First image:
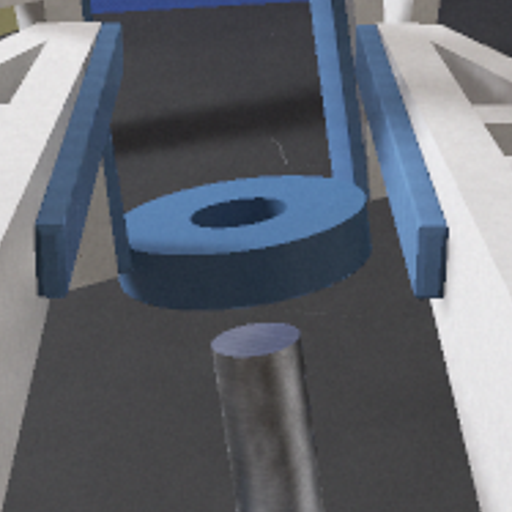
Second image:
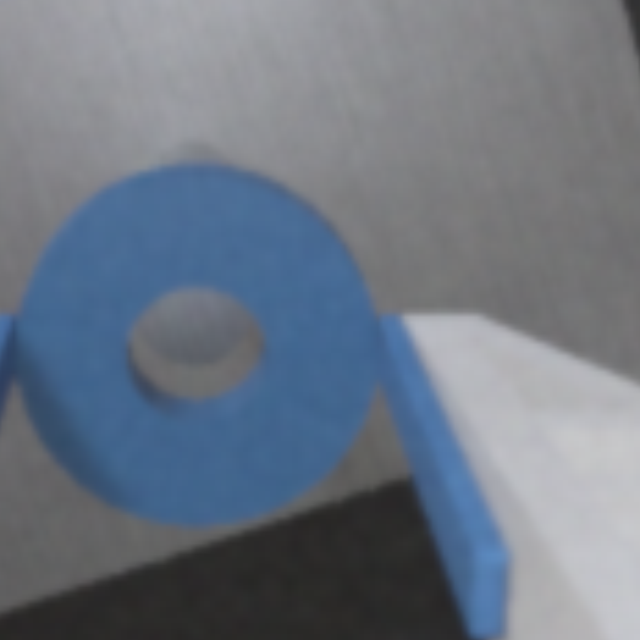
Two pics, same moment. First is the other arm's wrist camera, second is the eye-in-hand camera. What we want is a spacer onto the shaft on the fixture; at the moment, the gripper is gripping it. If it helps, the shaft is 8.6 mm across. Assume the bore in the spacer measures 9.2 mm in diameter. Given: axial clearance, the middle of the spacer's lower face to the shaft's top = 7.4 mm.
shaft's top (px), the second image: [193, 309]
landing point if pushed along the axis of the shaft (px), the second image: [196, 307]
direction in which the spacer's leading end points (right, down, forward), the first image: [0.14, 0.97, 0.18]
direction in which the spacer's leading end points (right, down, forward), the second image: [0.01, -0.29, 0.96]
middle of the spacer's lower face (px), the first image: [246, 265]
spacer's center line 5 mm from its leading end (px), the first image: [238, 215]
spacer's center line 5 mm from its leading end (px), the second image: [196, 355]
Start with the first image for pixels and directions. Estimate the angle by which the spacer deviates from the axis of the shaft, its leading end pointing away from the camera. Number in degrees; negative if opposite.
0
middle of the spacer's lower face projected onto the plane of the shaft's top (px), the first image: [256, 338]
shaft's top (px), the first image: [255, 339]
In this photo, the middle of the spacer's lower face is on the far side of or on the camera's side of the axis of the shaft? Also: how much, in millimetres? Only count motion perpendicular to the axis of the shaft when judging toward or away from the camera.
0 mm
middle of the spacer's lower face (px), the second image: [196, 335]
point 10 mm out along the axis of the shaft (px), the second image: [193, 347]
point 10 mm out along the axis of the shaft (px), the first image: [241, 240]
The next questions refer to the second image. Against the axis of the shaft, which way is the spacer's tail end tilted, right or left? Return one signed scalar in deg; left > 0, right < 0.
0
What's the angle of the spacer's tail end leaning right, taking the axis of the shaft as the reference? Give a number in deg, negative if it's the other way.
0
